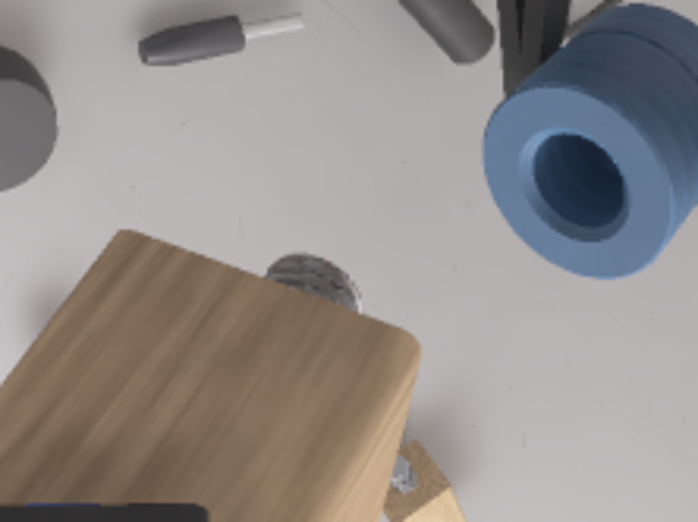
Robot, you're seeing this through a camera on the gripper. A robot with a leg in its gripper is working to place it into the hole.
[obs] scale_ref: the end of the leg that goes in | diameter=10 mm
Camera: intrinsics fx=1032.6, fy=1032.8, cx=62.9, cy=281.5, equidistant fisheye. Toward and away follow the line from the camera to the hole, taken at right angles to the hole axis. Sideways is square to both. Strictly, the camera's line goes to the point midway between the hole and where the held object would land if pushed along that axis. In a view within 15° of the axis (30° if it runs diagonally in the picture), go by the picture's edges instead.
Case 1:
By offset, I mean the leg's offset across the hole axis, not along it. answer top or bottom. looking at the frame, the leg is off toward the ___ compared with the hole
top
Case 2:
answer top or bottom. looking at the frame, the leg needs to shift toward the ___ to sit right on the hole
bottom
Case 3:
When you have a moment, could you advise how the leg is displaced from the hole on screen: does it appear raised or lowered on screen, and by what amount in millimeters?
Raised, 10.0 mm
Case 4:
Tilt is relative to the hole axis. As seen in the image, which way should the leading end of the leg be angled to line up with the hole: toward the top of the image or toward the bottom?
bottom
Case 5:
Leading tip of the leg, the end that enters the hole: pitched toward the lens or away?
Away
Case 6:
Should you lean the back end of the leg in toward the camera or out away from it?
away
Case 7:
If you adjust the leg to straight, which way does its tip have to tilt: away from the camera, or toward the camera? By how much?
Toward the camera, 8 degrees
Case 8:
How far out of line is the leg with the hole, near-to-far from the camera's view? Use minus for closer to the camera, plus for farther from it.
+4.2 mm
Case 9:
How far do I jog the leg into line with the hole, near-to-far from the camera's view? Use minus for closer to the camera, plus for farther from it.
-4.2 mm
